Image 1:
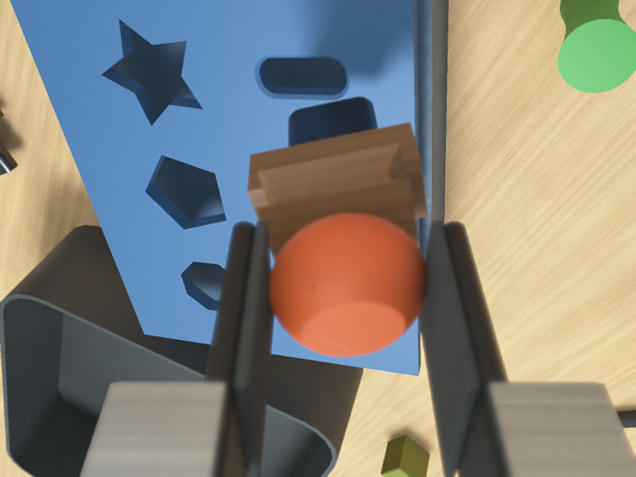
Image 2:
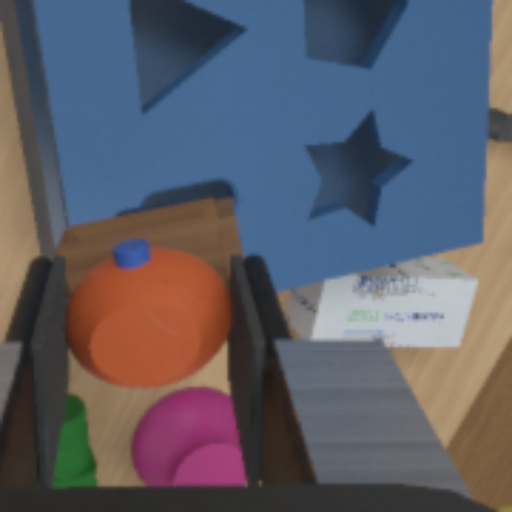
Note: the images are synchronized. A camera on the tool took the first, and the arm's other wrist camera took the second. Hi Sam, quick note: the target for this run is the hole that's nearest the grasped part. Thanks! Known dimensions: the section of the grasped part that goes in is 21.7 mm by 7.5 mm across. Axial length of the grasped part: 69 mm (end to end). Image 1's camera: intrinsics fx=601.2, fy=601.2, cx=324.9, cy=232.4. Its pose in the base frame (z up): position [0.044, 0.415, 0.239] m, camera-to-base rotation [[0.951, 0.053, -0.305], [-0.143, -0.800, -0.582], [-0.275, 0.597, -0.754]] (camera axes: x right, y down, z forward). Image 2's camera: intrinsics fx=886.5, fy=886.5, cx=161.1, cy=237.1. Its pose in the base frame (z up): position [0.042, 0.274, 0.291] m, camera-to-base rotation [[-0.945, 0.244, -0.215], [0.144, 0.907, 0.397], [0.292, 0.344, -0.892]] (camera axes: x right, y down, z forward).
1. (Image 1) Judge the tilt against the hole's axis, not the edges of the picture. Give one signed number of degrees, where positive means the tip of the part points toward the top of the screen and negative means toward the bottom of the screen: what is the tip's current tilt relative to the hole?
3
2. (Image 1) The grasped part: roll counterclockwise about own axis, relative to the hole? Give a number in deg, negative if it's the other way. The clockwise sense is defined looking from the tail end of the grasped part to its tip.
+5
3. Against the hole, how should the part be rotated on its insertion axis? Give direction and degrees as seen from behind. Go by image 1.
Clockwise 5°
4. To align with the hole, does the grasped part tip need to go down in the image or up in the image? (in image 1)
Up
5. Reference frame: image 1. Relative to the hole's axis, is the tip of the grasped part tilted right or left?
Left
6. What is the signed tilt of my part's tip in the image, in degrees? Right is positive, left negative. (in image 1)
-19°
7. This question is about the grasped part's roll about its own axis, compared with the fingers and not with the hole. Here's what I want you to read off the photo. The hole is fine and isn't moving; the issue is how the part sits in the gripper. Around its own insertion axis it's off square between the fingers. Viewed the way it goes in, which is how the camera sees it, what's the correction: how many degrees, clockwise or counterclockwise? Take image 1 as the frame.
12 degrees clockwise
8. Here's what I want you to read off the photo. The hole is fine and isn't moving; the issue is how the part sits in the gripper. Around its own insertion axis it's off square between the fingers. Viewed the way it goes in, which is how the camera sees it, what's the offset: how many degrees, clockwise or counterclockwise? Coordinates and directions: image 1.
12 degrees counterclockwise
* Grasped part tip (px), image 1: (330,115)
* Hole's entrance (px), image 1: (301,78)
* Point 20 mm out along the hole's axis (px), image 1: (276,111)
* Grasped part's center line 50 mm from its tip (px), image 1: (344,251)
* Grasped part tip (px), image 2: (158,218)
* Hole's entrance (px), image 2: (189,208)
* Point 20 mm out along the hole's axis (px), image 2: (217,235)
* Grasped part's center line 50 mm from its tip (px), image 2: (149,299)
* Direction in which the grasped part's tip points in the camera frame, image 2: [0.03, -0.31, 0.95]
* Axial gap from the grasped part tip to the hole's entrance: 12.7 mm
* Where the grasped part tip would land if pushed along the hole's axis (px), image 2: (143,201)
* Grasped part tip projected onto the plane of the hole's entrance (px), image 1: (343,93)
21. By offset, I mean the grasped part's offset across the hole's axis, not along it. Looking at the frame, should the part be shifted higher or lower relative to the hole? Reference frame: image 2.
Lower
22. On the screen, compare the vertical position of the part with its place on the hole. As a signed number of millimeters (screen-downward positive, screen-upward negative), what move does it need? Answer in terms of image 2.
+2.9 mm
